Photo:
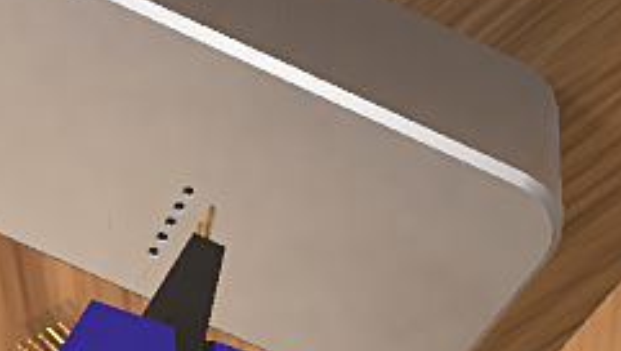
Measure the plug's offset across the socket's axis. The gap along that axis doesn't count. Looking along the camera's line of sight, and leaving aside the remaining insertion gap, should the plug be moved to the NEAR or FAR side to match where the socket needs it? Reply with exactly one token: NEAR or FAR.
FAR
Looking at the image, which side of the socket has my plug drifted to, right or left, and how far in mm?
Right, 2.7 mm
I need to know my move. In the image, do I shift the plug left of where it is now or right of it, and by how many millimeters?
Left of it, 2.7 mm
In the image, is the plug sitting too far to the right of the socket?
Yes
